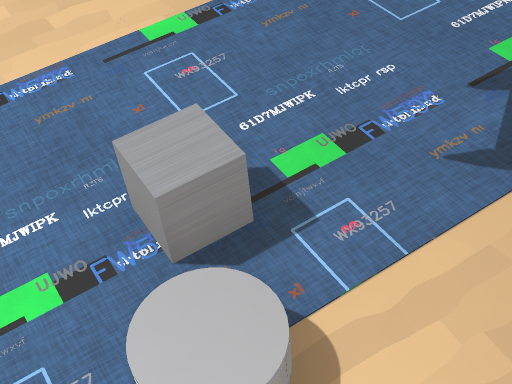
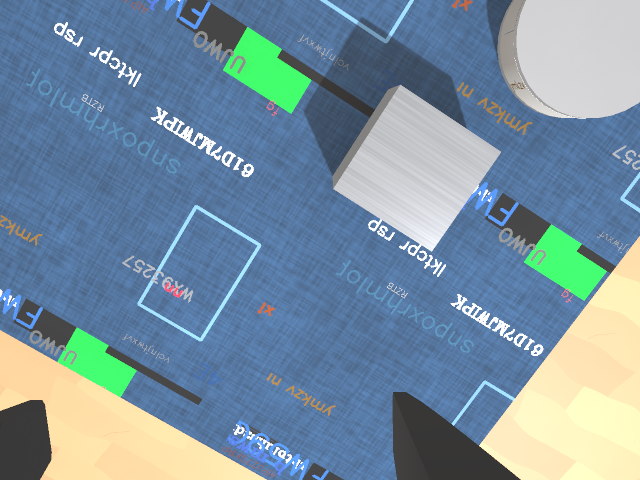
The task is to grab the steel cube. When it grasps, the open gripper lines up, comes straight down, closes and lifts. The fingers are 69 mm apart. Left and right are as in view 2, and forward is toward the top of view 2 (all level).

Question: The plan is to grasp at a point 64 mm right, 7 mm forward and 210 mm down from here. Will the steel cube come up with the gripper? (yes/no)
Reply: no

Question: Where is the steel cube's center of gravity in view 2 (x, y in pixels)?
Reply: [408, 165]
